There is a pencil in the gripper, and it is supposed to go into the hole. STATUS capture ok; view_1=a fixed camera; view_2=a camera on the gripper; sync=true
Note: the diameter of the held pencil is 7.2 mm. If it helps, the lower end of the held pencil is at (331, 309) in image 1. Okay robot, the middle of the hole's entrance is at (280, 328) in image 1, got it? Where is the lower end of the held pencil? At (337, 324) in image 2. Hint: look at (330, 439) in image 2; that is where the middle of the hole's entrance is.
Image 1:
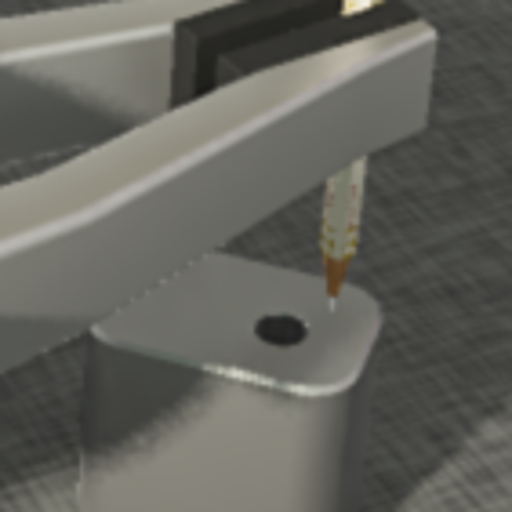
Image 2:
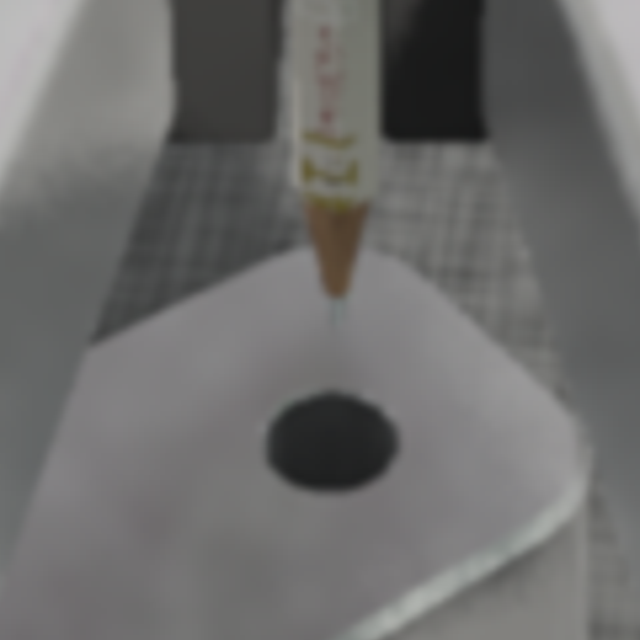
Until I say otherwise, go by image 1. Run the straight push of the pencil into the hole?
No. Move the pencil 10 mm to the left and 8 mm nearer to the camera. Then guide it straight in.
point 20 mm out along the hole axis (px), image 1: (288, 246)
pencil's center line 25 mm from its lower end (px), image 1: (342, 205)
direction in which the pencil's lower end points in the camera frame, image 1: [-0.05, 0.87, 0.50]
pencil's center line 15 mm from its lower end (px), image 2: (335, 177)
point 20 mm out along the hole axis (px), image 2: (329, 236)
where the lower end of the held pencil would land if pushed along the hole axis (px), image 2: (337, 325)
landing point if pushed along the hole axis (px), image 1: (331, 309)
